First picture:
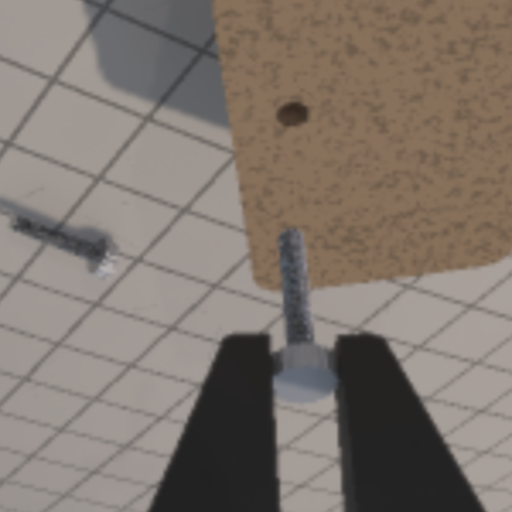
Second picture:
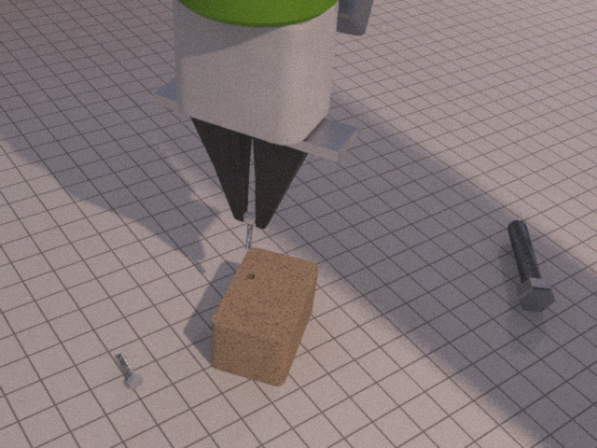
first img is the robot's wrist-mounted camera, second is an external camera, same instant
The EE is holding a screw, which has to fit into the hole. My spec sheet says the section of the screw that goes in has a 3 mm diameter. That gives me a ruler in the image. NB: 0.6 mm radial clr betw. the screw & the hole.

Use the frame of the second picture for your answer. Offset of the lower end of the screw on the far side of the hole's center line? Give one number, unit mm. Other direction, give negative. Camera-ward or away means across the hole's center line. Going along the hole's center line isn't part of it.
-0.2

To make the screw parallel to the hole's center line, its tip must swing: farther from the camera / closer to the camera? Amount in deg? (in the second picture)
4 deg farther

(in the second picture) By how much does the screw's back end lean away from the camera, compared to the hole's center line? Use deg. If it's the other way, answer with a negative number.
4
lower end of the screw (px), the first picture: (290, 236)
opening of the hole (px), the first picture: (292, 114)
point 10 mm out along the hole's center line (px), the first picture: (300, 174)
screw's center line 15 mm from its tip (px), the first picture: (300, 342)
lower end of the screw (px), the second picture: (248, 249)
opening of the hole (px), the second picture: (250, 276)
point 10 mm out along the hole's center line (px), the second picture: (251, 261)
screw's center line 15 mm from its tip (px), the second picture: (250, 224)
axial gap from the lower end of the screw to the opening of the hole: 18.5 mm
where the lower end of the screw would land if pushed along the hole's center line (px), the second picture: (246, 276)
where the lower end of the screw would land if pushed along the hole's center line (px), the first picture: (277, 120)

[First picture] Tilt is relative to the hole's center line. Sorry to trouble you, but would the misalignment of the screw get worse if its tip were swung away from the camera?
Yes
